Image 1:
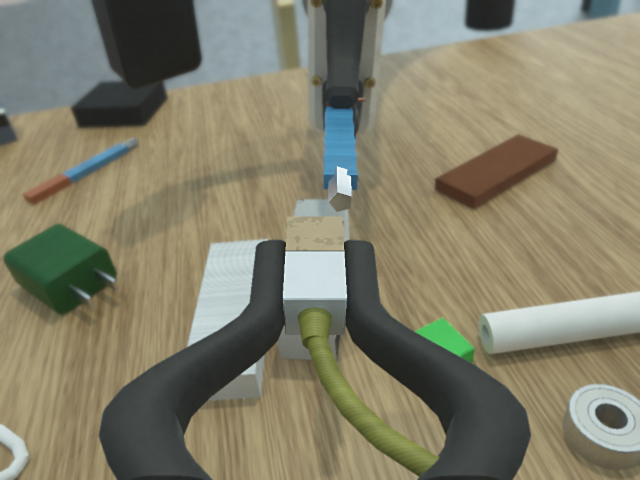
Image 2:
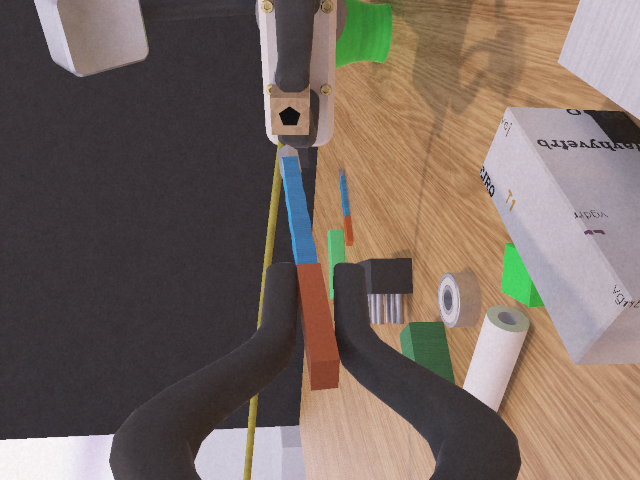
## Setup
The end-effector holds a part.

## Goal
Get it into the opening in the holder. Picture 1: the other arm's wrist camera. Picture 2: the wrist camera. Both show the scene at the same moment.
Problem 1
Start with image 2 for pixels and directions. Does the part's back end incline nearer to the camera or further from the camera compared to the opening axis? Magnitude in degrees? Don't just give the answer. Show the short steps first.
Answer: If it were straight, the part would be seen about 29° from end-on
It's seen about 30° from end-on
Its back end leans 30 - 29 = 1° further from the camera, so its tip points nearer to the camera
=> further, 1°

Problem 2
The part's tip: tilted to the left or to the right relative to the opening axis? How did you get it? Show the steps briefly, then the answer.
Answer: Tip at (287, 153)
50 mm back along its center line: (305, 261)
If it were straight, that would be at (277, 258)
The difference has a component of 28.3 px to the right
At about 4.3 px/mm, that's 28.3 / 4.3 = 6.6 mm
Its back end leans asin(6.6 / 50) = 8° that way, so its tip points to the left
=> left

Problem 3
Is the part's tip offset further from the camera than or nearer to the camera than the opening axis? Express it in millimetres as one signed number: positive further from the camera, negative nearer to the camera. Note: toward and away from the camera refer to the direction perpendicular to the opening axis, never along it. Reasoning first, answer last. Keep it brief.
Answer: Image 2: tip at (287, 153), opening at (289, 116)
Image 1: tip at (341, 202), opening at (314, 235)
Let g be the gap along the axis, d the offset away from image 2's camera, and s the offset to the right in image 2
s ≈ 0.3 mm
In image 2 it looks 10.8 mm out along the axis: 0.42 g + 0.91 d = 10.8
In image 1 it looks 8.3 mm out along the axis: 0.69 g + 0.08 d - 0.72 s = 8.3
Solving: g = 11.6 mm, d = 6.5 mm
=> 6.5

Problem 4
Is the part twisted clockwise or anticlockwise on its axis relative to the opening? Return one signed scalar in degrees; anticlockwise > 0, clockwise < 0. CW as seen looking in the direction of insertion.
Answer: 0
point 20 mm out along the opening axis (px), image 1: (314, 182)
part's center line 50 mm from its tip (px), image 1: (338, 119)
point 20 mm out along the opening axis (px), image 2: (286, 147)
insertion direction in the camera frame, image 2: [0.00, -0.62, 0.79]
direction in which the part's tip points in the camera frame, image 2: [-0.13, -0.63, 0.76]
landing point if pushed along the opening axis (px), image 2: (288, 135)
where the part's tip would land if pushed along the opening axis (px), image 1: (342, 234)
